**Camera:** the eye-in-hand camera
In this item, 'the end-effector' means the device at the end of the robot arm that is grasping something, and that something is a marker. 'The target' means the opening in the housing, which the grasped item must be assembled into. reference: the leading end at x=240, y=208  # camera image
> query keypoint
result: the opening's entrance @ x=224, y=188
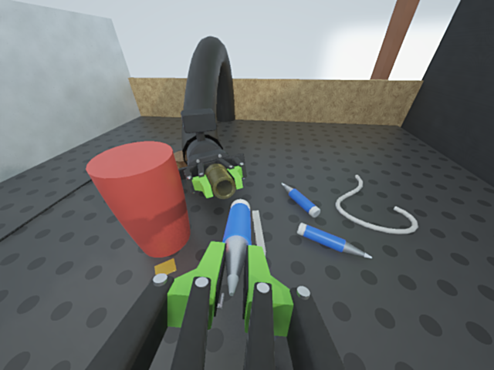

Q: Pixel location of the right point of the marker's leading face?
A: x=248, y=207
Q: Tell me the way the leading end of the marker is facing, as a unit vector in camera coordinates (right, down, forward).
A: [0.00, -0.25, 0.97]
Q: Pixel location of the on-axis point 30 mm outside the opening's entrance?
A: x=232, y=200
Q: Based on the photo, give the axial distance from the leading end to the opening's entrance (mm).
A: 46.0
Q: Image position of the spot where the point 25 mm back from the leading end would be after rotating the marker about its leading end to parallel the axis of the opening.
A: x=250, y=223
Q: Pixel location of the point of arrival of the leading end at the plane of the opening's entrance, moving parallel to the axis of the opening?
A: x=227, y=188
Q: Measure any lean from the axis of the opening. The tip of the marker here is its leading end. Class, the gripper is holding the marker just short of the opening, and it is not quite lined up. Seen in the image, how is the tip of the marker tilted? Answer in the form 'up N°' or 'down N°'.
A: down 9.7°
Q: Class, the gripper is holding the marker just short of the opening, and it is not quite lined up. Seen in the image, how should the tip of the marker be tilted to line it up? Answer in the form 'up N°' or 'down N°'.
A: up 9.7°
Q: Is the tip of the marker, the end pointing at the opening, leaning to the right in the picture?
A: Yes
